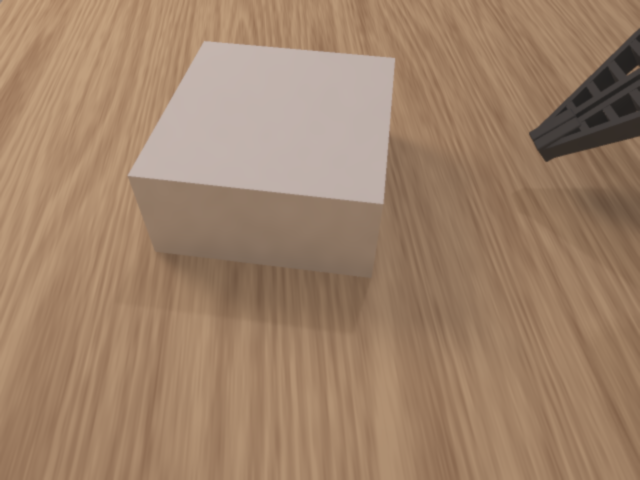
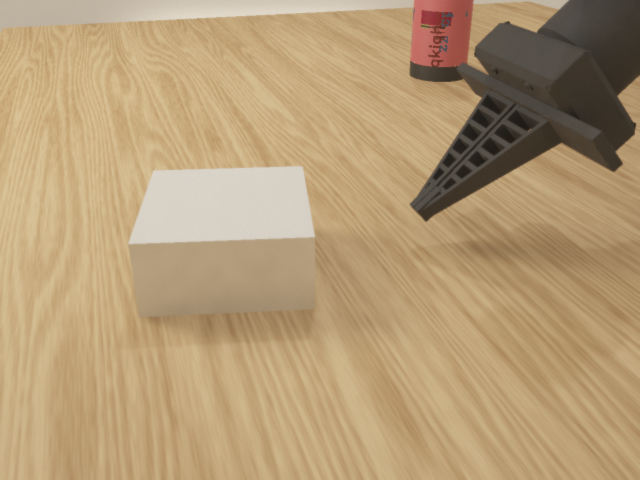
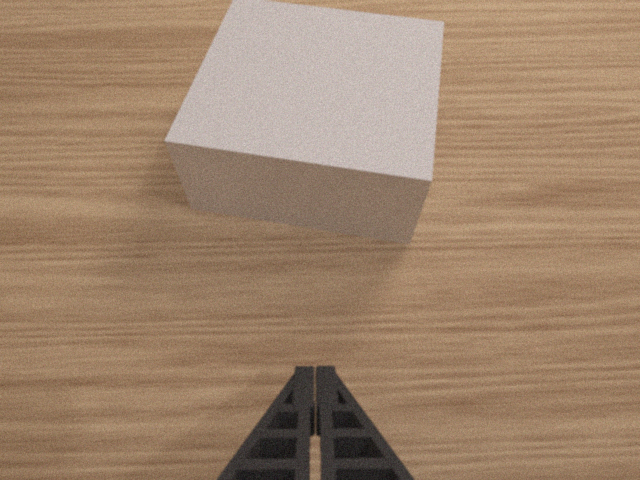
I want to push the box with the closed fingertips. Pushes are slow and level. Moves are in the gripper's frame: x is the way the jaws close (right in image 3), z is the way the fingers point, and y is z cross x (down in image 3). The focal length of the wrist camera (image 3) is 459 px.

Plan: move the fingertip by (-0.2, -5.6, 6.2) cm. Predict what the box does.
It slides along with almost no turn.
